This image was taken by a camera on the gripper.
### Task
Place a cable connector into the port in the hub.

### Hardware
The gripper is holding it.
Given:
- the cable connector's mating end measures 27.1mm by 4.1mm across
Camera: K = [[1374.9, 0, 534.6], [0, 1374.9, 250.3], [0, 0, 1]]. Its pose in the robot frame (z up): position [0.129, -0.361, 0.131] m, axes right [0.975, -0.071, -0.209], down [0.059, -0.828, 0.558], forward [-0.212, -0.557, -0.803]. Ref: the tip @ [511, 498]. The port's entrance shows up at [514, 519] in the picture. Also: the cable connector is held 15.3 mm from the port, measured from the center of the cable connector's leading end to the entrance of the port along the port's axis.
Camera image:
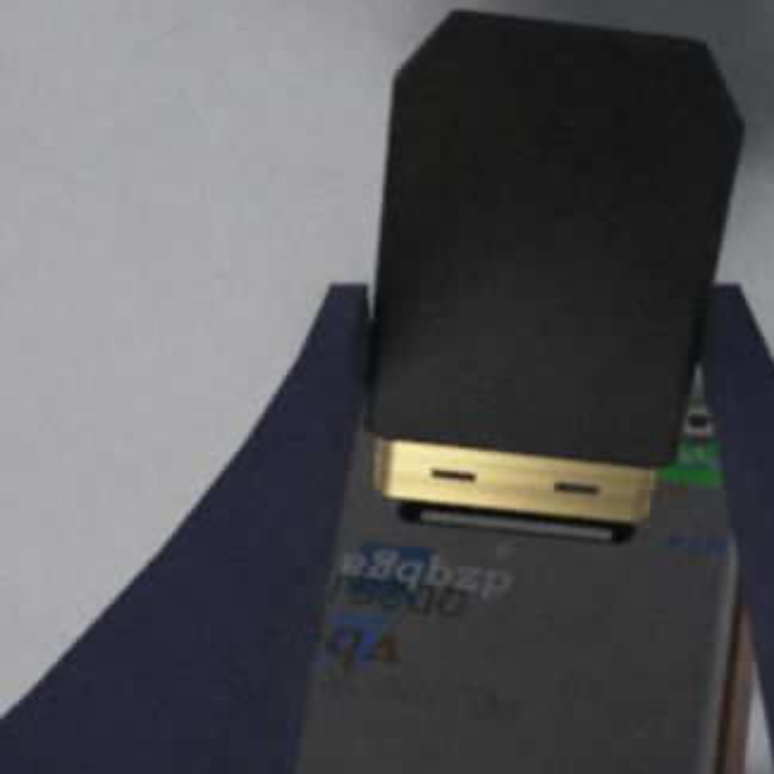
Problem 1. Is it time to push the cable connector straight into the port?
Not yet. Tilt the cable connector's rear end 12 degrees to the left and 8 degrees nearer to the camera, pivoting on its tip. Twist it 12 degrees clockwise, as seen from its rear end. Shift the cable connector 0.0125 m further from the camera. Then guide it straight in.

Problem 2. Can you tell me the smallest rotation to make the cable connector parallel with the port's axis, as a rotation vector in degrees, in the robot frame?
[11, 0, 9]

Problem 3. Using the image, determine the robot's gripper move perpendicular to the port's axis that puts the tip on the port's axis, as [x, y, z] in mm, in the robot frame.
[-3.7, 0.0, -11.9]

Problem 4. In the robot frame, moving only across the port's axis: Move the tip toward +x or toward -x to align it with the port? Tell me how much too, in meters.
-x, 0.0037 m

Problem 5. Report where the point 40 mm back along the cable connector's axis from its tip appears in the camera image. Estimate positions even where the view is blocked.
[567, 116]

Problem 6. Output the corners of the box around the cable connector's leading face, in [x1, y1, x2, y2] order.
[375, 472, 645, 525]

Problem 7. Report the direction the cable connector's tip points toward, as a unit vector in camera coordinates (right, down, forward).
[-0.13, 0.90, 0.42]

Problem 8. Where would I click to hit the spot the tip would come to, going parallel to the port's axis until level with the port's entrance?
[523, 604]
